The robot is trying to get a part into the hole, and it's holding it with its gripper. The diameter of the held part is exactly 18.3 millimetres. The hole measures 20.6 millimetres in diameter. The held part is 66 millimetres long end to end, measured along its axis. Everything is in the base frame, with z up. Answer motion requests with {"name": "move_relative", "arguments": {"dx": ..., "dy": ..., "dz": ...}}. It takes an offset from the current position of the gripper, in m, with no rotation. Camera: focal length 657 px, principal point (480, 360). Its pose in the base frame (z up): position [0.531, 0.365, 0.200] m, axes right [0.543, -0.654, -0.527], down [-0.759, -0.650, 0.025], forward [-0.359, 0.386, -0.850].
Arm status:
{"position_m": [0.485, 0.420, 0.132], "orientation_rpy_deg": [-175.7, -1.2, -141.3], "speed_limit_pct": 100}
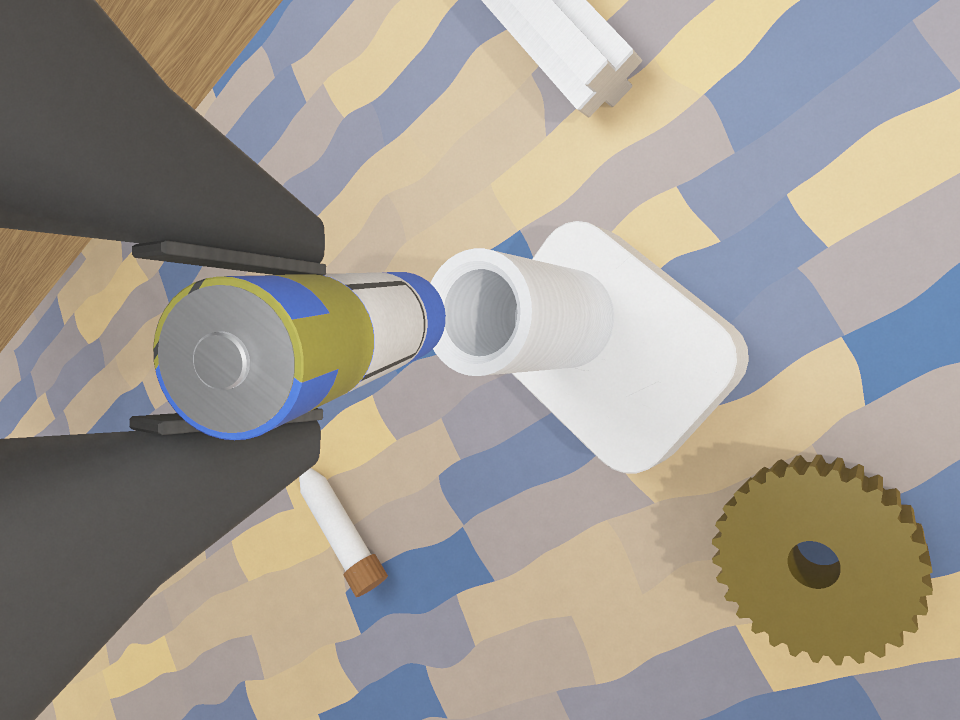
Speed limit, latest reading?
100%
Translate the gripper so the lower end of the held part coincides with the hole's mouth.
{"name": "move_relative", "arguments": {"dx": 0.003, "dy": -0.001, "dz": -0.023}}
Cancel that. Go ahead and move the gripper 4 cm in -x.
{"name": "move_relative", "arguments": {"dx": -0.040, "dy": 0.000, "dz": 0.000}}
